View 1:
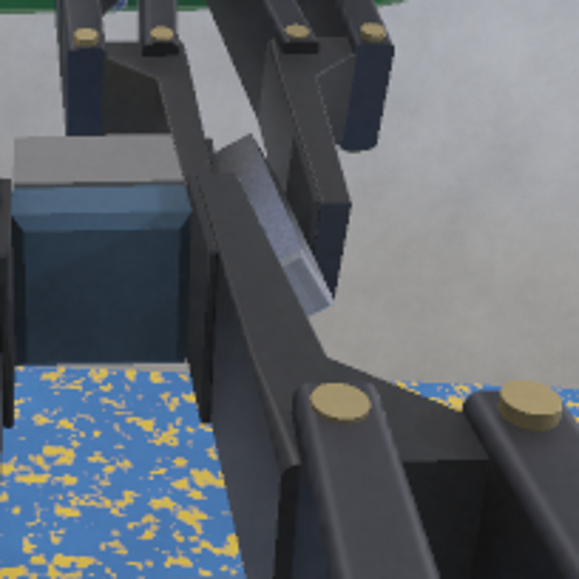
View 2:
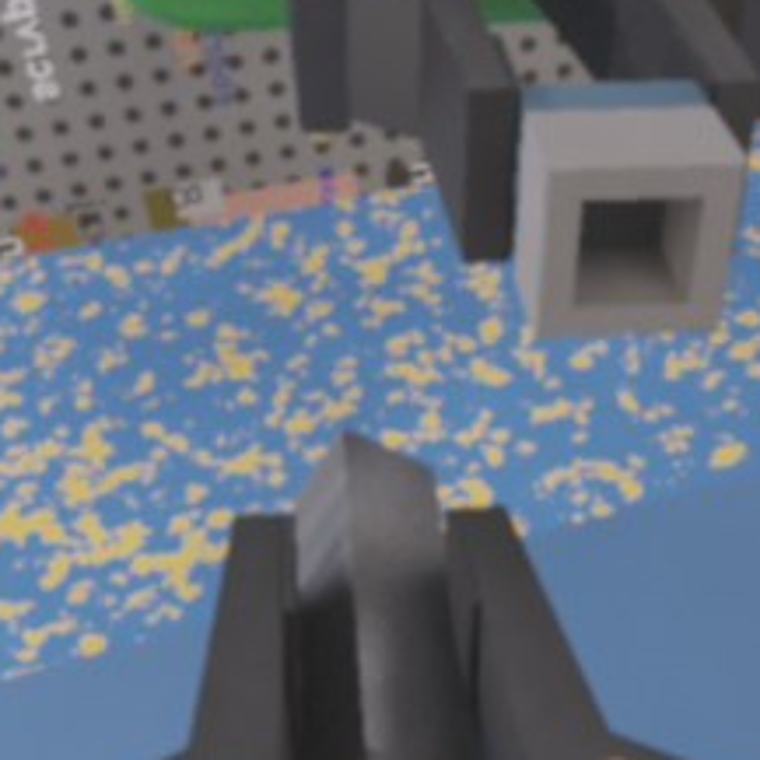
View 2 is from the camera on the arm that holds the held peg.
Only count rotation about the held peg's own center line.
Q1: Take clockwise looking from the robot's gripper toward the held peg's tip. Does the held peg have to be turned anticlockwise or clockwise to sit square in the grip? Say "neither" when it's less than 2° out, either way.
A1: Anticlockwise
